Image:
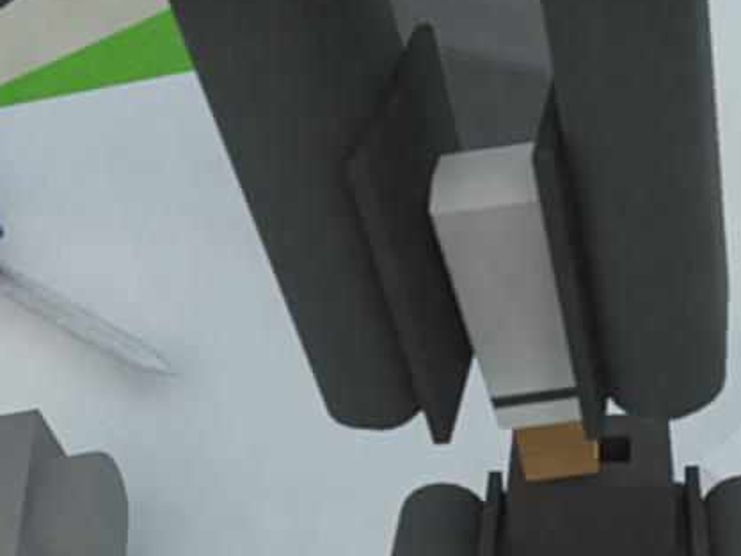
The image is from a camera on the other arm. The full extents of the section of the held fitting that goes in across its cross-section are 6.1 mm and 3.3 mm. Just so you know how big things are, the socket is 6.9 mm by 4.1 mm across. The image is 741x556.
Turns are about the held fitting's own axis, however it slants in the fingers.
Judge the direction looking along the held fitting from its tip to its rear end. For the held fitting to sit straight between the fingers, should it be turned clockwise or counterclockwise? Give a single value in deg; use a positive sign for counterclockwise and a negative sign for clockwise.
8.5

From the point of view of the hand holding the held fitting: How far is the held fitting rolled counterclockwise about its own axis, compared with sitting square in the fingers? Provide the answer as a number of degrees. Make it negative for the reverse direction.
8.5

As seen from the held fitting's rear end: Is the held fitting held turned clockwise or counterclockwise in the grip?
counterclockwise

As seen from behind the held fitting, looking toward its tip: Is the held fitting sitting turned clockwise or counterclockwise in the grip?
counterclockwise
